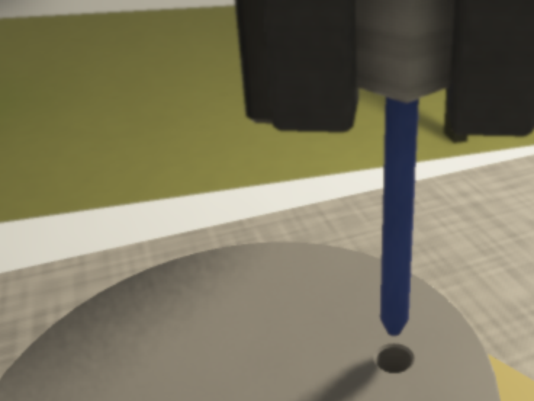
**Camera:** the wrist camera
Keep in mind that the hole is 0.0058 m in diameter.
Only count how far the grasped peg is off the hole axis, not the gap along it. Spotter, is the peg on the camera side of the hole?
No
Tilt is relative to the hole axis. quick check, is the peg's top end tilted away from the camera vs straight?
yes
